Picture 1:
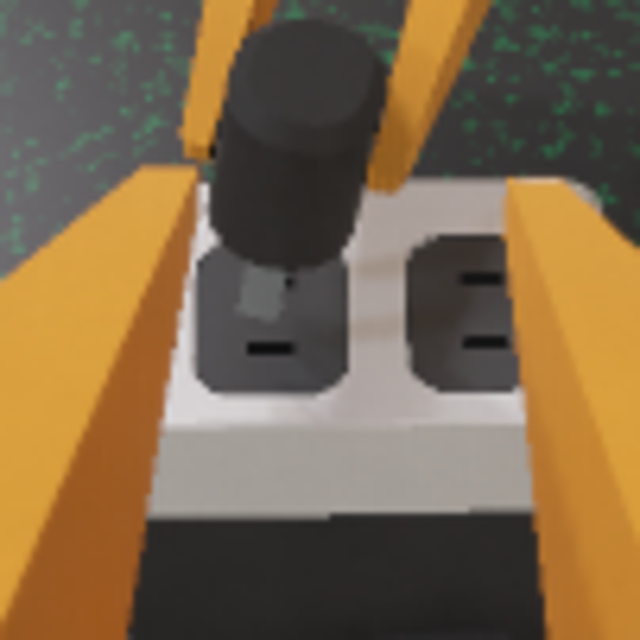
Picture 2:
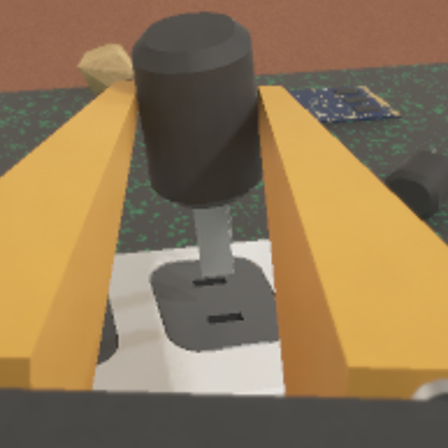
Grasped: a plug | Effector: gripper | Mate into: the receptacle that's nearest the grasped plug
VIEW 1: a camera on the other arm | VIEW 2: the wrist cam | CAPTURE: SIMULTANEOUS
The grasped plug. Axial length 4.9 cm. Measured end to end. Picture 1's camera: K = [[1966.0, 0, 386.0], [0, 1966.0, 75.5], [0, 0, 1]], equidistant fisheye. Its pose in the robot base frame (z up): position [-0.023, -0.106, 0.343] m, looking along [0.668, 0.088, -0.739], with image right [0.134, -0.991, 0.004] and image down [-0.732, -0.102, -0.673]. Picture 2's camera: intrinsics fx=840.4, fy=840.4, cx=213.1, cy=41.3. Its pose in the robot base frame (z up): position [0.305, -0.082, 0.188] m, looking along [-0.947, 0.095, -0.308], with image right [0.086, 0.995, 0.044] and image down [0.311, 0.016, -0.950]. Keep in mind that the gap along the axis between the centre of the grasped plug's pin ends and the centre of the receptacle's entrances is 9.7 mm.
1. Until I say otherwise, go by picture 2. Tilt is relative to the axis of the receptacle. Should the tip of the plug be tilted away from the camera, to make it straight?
No
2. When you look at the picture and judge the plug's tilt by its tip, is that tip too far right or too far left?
The tip is too far right.
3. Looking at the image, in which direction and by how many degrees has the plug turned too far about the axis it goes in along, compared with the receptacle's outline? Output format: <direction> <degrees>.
clockwise 14
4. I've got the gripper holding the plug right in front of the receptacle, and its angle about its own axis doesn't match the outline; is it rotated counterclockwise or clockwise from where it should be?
It's rotated 14° clockwise from where it should be.
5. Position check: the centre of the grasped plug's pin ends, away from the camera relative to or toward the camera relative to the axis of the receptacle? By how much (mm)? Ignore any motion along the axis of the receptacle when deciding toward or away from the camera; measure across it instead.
away, 1 mm
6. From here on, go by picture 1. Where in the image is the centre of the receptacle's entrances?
(271, 315)
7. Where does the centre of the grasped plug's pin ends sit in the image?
(268, 284)
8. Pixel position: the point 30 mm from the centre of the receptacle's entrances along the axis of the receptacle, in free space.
(262, 198)
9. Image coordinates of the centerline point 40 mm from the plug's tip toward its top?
(301, 115)
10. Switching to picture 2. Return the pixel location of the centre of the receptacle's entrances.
(217, 299)
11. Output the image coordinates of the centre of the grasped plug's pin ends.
(218, 255)
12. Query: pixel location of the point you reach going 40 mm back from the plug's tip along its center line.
(195, 77)
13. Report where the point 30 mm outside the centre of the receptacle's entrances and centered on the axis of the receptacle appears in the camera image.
(224, 168)
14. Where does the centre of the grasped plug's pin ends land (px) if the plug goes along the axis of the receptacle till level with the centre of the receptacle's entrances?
(215, 296)
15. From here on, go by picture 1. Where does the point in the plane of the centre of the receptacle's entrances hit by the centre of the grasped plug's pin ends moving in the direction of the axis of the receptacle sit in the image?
(270, 320)
